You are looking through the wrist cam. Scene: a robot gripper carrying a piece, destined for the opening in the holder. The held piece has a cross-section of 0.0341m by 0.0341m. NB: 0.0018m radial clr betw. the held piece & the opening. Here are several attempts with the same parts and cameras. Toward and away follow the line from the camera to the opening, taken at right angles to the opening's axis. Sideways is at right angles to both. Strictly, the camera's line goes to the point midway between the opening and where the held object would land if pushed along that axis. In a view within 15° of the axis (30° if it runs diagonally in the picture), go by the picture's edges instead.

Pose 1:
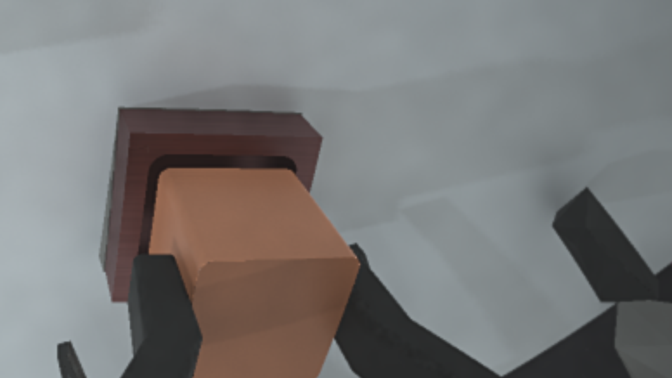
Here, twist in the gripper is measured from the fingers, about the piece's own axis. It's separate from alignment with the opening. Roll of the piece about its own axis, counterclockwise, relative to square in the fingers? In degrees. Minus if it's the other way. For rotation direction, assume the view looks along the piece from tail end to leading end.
0
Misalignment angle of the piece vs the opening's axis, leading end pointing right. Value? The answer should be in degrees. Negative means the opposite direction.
0
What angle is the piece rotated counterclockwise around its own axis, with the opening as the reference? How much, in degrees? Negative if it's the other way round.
0
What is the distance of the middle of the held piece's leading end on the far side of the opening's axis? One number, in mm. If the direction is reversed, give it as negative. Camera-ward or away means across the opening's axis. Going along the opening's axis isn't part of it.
0.0
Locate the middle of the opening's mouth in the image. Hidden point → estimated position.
(215, 224)

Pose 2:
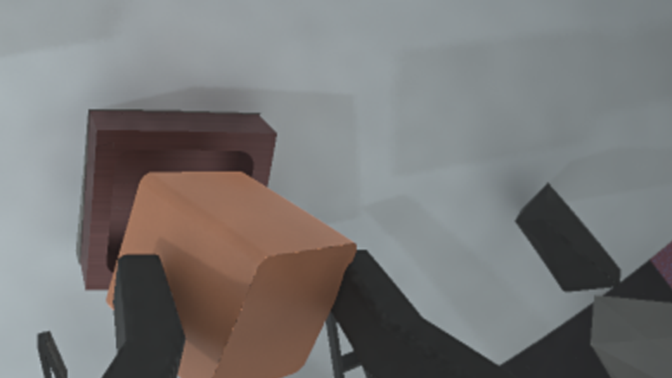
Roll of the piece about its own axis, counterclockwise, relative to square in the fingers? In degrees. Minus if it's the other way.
-12
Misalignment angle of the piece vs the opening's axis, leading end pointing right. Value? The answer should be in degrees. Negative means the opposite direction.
-22
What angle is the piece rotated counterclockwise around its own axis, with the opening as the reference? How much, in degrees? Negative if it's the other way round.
-11
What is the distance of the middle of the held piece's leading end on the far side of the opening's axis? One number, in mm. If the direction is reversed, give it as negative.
-6.9
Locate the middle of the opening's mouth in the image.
(179, 215)

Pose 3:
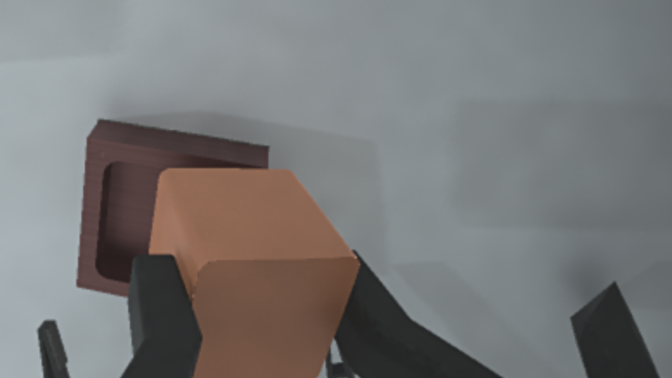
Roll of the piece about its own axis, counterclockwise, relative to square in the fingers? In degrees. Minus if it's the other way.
0
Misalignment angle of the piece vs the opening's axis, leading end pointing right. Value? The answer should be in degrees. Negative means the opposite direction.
-21
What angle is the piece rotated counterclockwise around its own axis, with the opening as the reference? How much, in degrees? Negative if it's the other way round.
0
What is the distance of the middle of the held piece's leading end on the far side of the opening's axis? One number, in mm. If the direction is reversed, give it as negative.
-12.7
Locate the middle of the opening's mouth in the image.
(165, 232)

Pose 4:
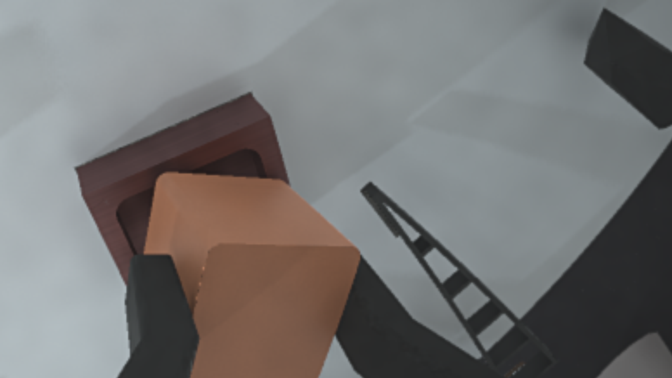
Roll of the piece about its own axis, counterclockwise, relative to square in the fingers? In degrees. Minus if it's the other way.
-4
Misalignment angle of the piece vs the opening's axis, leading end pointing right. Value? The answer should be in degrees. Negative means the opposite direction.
-6
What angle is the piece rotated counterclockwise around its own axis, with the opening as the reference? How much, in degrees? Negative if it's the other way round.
-31
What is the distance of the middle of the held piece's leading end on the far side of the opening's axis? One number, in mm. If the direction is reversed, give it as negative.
-0.5
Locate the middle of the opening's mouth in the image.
(206, 234)

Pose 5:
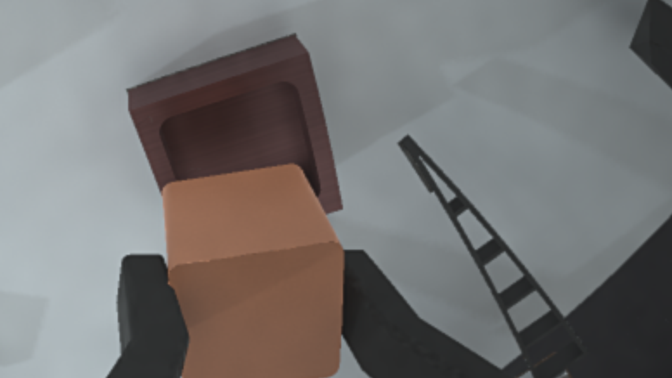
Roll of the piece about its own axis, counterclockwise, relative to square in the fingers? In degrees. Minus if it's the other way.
+15
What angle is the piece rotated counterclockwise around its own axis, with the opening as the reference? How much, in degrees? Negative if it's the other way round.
-10
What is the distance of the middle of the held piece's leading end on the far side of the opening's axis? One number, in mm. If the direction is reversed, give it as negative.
+7.9
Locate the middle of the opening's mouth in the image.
(244, 162)

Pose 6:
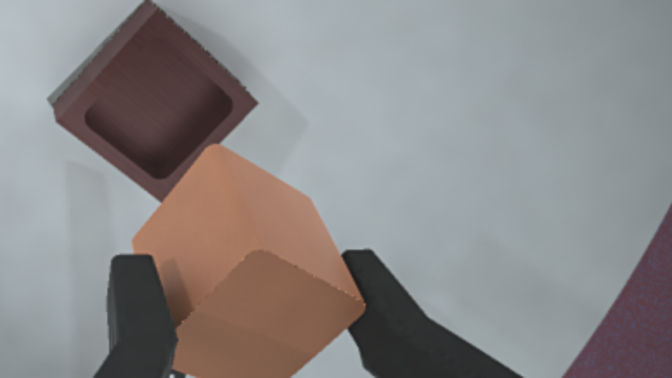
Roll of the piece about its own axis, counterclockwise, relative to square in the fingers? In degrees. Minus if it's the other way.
-28
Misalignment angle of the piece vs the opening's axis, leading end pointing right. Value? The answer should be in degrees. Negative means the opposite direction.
+5
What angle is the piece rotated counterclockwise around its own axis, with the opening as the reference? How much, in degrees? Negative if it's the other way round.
+10
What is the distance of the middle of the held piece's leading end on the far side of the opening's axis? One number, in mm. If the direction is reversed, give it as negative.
+3.8
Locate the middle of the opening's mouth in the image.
(160, 111)

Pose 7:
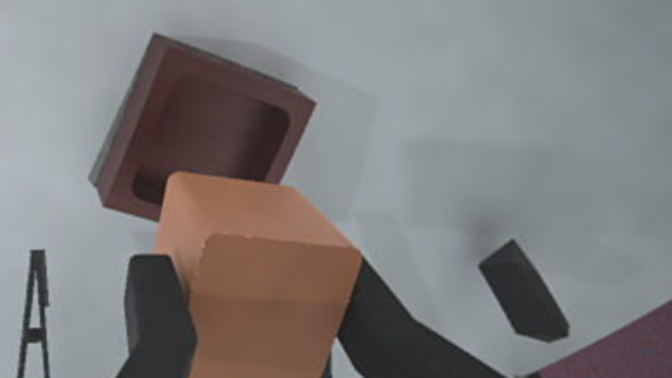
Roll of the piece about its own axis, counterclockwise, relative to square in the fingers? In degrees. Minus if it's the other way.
-6
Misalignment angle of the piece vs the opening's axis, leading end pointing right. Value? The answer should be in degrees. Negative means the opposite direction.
+4
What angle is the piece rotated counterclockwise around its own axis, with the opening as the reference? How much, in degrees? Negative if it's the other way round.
+11
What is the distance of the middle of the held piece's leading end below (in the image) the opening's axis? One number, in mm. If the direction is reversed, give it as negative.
+12.5
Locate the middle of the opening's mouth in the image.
(212, 154)

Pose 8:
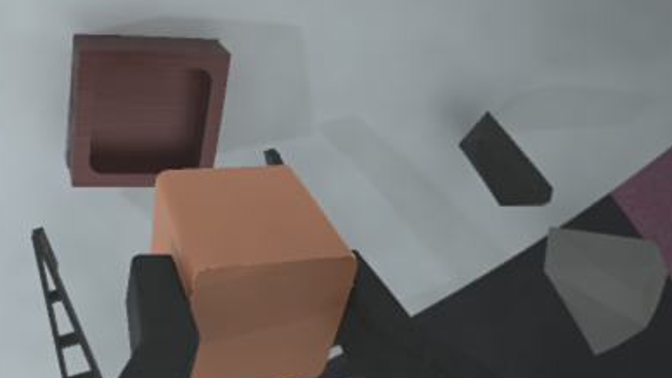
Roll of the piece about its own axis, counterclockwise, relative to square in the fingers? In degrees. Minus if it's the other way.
+3
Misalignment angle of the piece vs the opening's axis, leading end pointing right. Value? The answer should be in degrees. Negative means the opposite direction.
0
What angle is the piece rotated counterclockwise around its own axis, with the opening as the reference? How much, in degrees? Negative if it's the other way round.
+3
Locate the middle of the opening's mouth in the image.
(150, 122)
